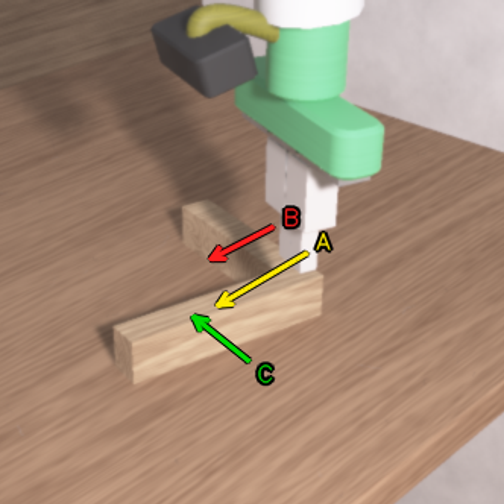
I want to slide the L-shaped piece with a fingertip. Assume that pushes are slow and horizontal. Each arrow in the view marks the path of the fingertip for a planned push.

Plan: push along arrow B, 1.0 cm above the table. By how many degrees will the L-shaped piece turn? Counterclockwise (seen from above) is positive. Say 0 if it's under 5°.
13
